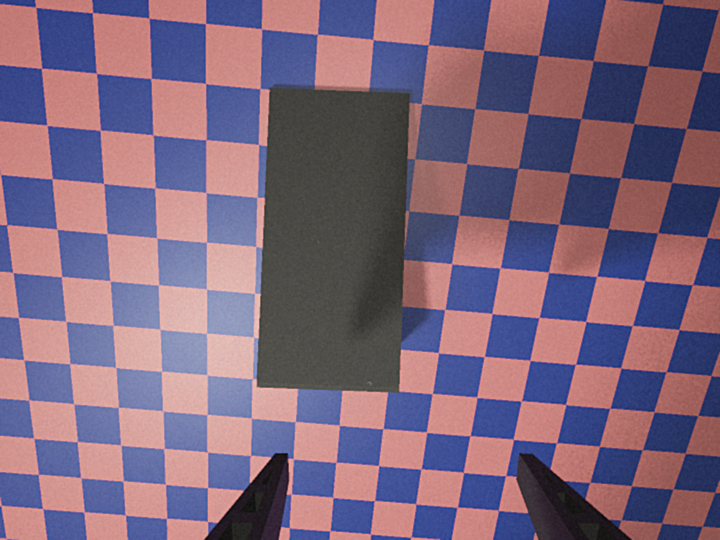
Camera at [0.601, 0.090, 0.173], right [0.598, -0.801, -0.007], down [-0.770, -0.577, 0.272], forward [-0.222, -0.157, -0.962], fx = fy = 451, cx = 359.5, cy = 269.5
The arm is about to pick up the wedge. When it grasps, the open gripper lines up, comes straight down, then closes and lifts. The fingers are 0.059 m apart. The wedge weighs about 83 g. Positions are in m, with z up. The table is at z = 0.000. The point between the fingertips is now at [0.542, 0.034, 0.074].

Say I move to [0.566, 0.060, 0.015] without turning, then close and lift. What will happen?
A finger hits the wedge on the way in.

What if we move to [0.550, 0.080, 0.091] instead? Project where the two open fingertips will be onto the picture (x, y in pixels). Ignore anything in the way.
[107, 383] and [397, 383]

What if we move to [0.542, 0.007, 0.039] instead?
[368, 434] and [541, 435]

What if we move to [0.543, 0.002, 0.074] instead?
[388, 524] and [608, 524]

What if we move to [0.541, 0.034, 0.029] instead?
[307, 381] and [473, 381]

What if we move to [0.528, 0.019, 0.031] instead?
[319, 429] and [481, 429]

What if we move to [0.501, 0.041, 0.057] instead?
[203, 505] and [391, 505]
